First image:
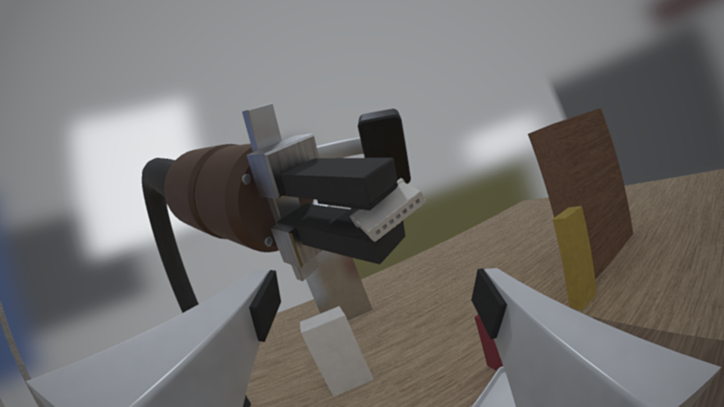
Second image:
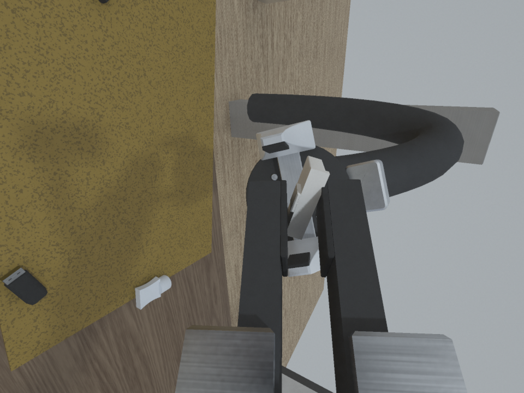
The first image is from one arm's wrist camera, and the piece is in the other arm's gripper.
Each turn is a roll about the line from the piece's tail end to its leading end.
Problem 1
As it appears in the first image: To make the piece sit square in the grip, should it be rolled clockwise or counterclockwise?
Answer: clockwise
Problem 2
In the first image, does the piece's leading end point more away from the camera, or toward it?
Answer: toward
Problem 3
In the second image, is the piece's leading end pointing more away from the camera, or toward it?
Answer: away
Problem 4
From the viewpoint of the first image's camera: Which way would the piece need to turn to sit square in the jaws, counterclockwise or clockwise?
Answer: clockwise
